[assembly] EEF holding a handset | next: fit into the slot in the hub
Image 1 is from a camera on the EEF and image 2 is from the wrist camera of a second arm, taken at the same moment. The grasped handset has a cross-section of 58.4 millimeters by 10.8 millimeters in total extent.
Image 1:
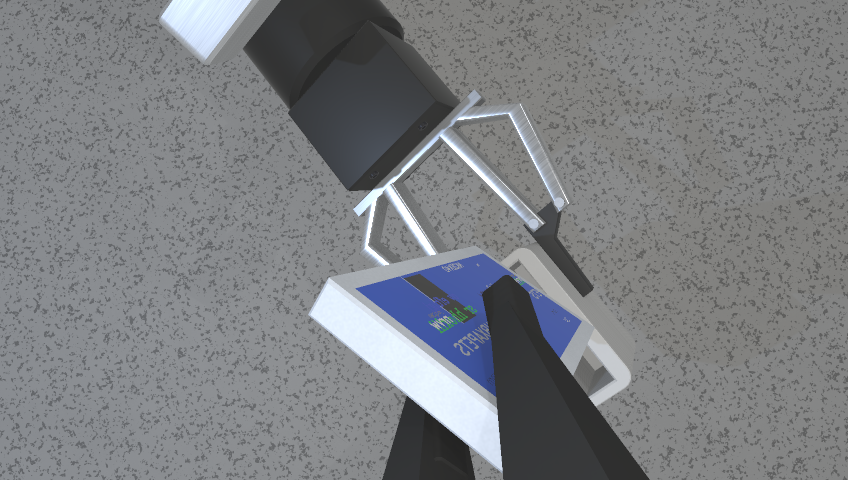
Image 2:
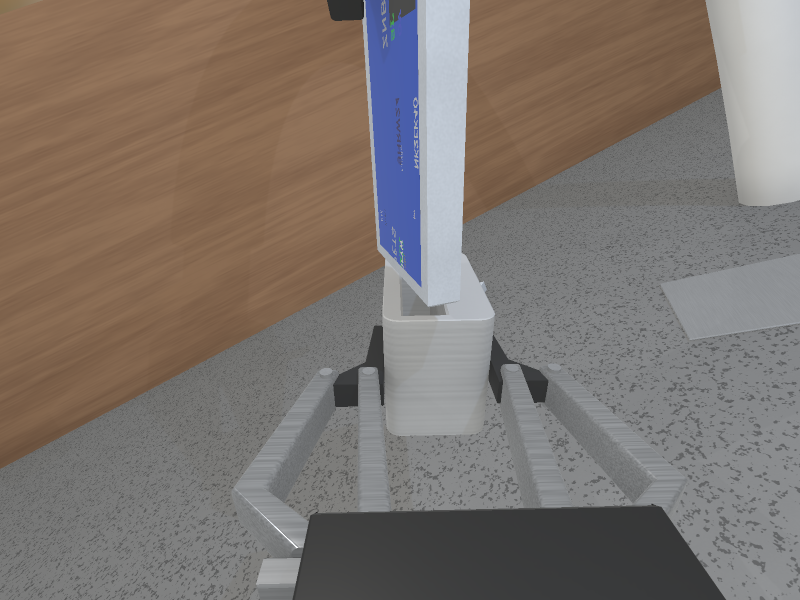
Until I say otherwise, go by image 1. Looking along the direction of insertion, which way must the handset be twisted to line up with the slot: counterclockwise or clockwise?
clockwise

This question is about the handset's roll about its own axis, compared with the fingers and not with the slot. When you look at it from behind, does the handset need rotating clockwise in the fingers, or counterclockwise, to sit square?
clockwise

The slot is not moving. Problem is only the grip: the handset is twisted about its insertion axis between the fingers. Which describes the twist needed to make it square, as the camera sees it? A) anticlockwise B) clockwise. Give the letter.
B

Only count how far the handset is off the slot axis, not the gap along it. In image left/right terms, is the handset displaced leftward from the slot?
Yes

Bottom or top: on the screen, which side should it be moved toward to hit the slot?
bottom

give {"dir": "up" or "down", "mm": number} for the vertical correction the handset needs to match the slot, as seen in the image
{"dir": "down", "mm": 16.0}
